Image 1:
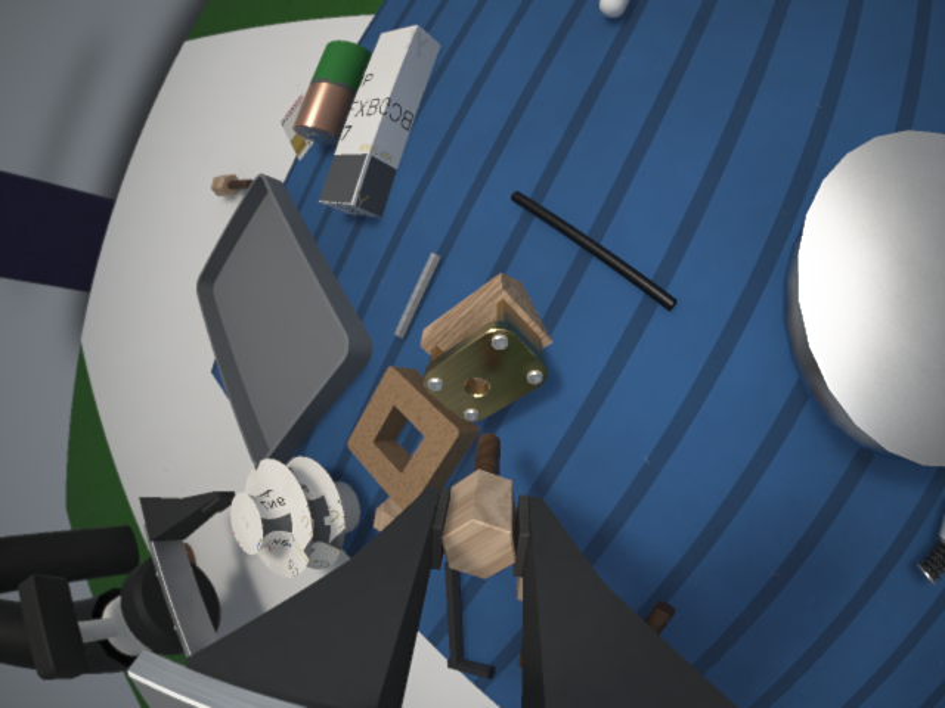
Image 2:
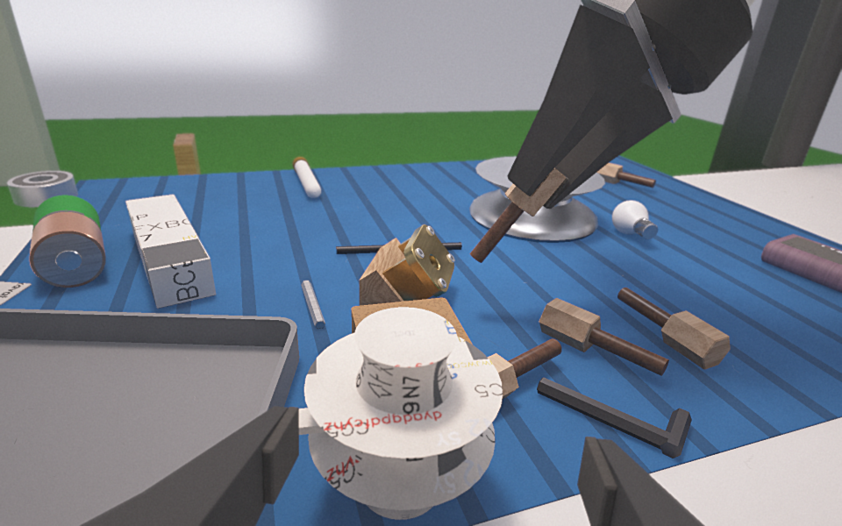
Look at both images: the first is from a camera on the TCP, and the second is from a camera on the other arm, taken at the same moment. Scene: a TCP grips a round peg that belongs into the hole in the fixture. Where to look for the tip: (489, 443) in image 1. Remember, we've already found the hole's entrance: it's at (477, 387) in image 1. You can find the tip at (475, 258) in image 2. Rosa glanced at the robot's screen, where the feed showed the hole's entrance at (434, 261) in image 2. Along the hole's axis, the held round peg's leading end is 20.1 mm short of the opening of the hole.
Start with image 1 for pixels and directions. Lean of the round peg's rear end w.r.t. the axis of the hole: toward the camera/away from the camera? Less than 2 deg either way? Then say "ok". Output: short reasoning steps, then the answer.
If it were straight, the round peg would be seen about 48° from end-on
It's seen about 26° from end-on
Its rear end leans 48 - 26 = 22° toward the camera, so its tip points away from the camera
So: Toward

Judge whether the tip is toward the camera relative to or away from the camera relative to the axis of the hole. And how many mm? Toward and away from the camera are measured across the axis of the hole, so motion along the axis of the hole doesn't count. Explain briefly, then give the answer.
Image 1: tip at (489, 443), hole at (477, 387)
Image 2: tip at (475, 258), hole at (434, 261)
Let g be the gap along the axis, d the offset away from image 1's camera, and s the offset to the right in image 1
s ≈ 5.0 mm
In image 1 it looks 19.0 mm out along the axis: 0.66 g + 0.75 d - 0.02 s = 19.0
In image 2 it looks 19.1 mm out along the axis: 0.92 g - 0.16 d + 0.35 s = 19.1
Solving: g = 20.2 mm, d = 7.7 mm
So: 7.7 mm away

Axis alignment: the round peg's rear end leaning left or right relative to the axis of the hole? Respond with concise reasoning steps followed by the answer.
Tip at (489, 443)
50 mm back along its center line: (480, 532)
If it were straight, that would be at (485, 577)
The difference has a component of 7.0 px left
At about 3.86 px/mm, that's 7.0 / 3.86 = 1.8 mm
Its rear end leans asin(1.8 / 50) = 2° that way, so its tip points right
So: Left

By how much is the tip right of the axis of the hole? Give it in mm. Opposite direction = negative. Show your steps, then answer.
Tip at (489, 443), hole at (477, 387)
Gap along the axis ≈ 20.1 mm
Pushed straight in, it lands at (490, 403)
Its miss has a component of 13.7 px right
Scale that way ≈ 2.74 px/mm
Offset = 13.7 / 2.74 = 5.0 mm
So: 5.0
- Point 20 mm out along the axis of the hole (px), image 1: (474, 427)
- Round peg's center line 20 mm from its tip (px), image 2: (500, 227)
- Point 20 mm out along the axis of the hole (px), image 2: (465, 243)
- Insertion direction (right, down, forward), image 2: [-0.78, 0.46, 0.41]
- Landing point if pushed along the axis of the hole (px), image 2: (444, 276)
